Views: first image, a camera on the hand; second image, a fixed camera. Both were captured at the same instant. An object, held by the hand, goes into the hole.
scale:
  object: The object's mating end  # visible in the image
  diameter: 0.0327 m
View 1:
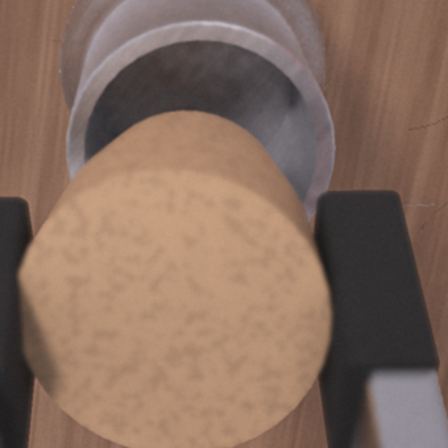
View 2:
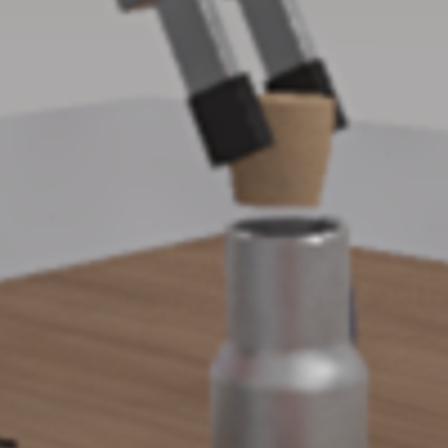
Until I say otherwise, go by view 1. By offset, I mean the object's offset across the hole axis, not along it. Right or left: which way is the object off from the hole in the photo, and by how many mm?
Left, 2.2 mm
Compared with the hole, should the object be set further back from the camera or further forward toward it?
Further forward
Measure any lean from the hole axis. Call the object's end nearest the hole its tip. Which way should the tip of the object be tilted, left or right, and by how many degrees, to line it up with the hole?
Left, 4 degrees
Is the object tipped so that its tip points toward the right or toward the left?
Its tip points toward the right.
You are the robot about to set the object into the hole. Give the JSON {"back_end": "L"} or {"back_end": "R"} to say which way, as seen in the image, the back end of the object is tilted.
{"back_end": "L"}
